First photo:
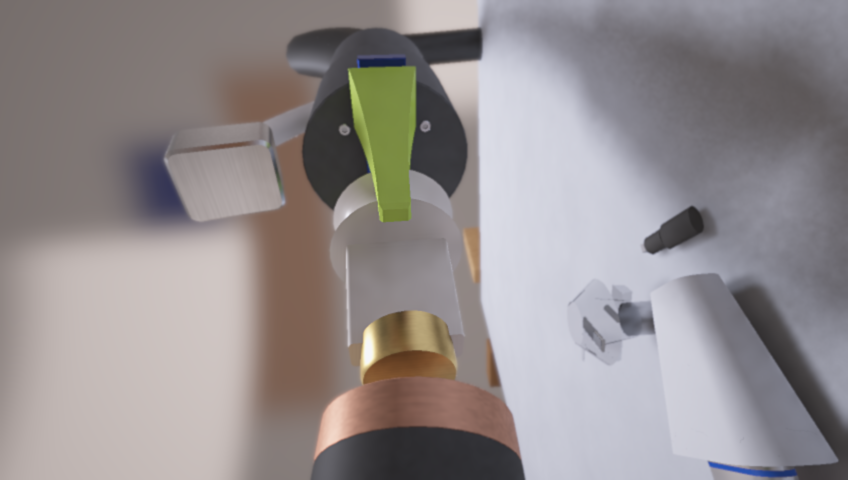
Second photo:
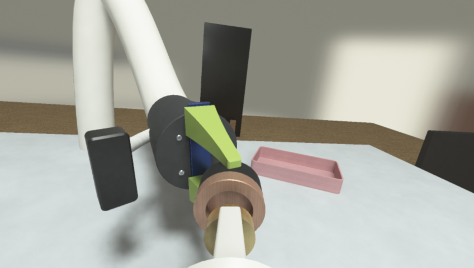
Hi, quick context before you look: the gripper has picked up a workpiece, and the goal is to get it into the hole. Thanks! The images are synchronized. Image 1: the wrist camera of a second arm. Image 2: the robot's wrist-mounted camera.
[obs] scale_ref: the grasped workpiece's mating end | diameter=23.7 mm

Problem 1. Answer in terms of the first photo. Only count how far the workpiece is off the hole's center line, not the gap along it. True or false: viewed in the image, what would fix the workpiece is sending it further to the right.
True
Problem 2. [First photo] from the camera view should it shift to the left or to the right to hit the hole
to the right
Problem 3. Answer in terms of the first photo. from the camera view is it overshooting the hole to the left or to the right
to the left
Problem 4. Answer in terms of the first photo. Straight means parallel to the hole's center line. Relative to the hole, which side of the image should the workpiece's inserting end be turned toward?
Left
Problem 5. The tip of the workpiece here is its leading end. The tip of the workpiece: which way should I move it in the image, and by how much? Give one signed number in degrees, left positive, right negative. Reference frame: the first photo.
6°
